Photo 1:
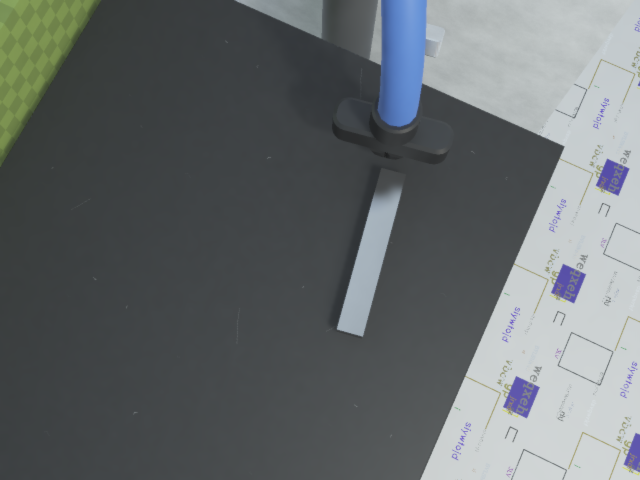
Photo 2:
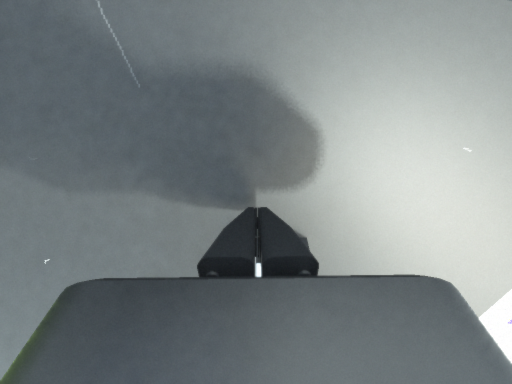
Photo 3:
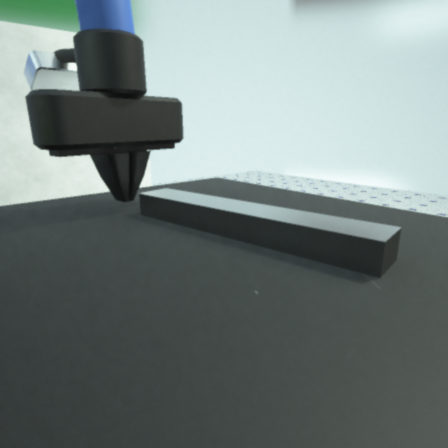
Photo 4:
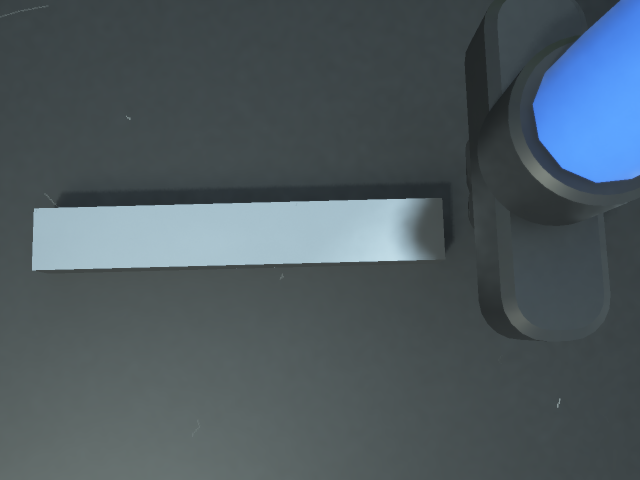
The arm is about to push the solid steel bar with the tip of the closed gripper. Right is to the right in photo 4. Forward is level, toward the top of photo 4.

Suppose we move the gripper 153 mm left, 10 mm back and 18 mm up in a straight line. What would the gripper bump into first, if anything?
The solid steel bar
